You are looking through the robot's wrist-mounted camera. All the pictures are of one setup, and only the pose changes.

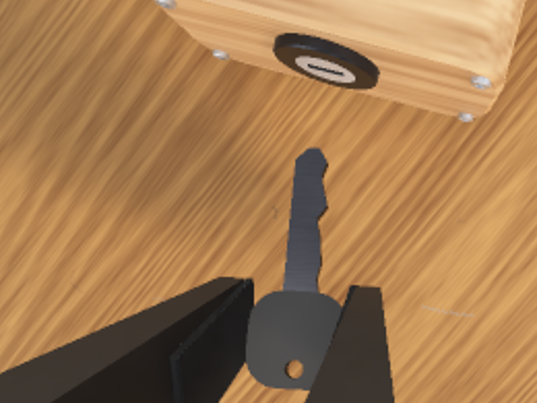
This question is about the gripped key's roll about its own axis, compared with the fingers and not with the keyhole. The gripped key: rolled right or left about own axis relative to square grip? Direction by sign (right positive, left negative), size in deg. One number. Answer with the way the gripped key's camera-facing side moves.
0

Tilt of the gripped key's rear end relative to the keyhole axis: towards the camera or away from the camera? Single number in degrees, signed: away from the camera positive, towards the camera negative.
-16

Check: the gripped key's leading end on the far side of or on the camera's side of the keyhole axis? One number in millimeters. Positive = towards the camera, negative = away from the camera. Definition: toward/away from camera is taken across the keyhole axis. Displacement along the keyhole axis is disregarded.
3

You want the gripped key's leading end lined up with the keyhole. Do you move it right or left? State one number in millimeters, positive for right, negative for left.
-1

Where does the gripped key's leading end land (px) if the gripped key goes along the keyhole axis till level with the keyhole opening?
(332, 68)

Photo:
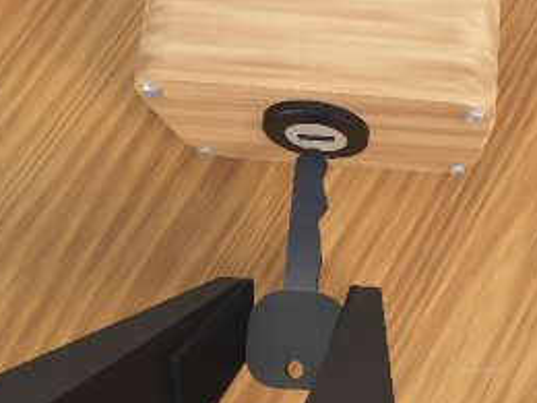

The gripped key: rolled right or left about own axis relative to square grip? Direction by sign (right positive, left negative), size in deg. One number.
0

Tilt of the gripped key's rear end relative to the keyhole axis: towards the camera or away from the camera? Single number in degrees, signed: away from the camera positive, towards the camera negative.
0

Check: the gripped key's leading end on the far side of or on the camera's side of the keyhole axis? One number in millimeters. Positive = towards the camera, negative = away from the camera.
0

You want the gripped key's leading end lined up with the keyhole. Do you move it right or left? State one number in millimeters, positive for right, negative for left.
0

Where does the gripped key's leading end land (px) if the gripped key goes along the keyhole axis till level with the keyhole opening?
(316, 138)

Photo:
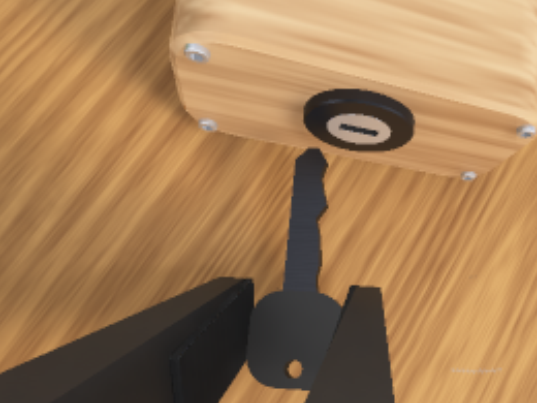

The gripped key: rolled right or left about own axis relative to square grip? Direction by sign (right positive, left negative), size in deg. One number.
-5

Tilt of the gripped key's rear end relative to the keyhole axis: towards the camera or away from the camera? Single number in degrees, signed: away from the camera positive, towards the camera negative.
0

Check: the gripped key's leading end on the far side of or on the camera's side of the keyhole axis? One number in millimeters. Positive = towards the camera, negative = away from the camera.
-8

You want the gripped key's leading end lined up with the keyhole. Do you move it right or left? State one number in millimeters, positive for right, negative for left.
9

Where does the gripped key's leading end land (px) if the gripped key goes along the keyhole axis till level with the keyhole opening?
(316, 138)
